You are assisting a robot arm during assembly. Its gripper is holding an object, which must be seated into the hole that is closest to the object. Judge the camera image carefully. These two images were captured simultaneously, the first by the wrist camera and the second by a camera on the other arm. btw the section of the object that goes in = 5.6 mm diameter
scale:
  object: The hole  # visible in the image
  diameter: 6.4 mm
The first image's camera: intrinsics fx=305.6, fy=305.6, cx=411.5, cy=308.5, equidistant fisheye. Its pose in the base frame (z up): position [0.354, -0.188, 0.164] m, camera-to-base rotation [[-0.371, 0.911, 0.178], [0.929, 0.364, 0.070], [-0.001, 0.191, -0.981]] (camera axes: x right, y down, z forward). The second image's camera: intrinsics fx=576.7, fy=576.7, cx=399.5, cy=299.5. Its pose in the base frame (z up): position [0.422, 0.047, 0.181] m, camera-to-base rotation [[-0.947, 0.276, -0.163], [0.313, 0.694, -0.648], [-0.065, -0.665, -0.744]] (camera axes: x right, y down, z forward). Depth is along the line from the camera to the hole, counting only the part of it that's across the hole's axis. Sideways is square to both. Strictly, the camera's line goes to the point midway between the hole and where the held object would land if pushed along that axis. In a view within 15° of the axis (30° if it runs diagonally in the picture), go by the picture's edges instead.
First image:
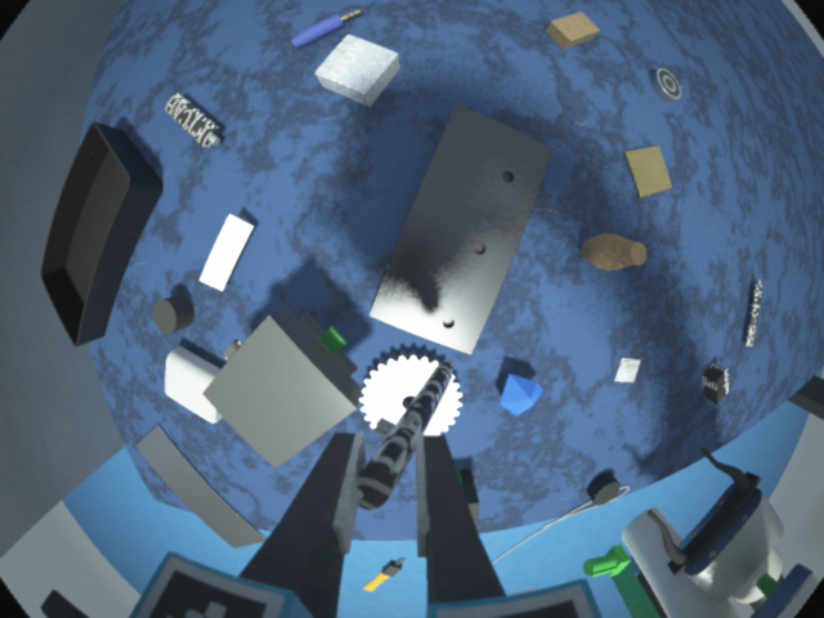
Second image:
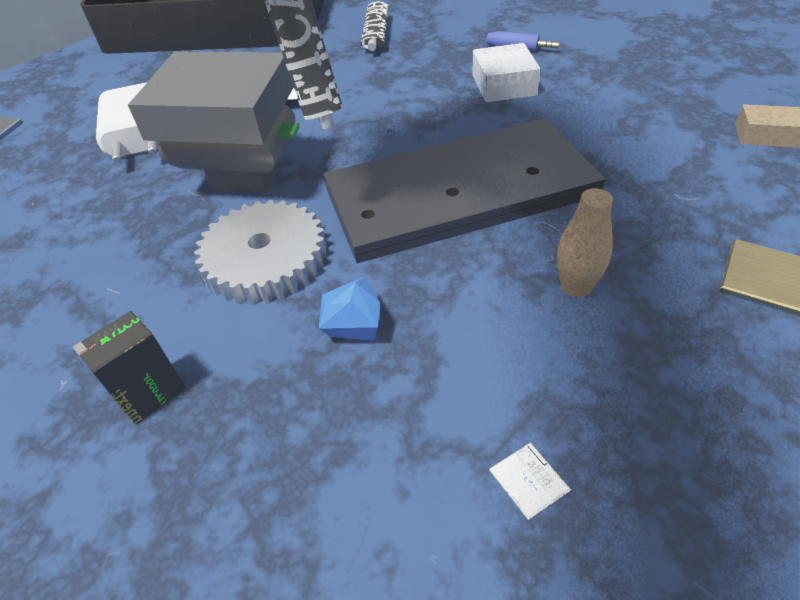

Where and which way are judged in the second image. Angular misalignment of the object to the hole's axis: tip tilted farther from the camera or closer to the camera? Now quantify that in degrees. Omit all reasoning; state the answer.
16° closer

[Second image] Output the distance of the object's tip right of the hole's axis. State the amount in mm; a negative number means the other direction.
-11

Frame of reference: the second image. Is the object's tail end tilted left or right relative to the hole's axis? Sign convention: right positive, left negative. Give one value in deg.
-8
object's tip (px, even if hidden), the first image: [443, 373]
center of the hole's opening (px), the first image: [448, 323]
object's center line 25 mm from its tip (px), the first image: [426, 402]
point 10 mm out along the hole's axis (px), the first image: [450, 328]
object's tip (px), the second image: [328, 126]
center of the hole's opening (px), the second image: [368, 214]
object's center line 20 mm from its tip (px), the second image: [312, 75]
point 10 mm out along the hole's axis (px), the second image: [365, 196]
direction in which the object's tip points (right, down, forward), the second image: [0.24, 0.81, 0.54]
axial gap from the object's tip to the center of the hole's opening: 46 mm
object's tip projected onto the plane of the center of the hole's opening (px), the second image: [344, 215]
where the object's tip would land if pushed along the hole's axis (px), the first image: [434, 339]
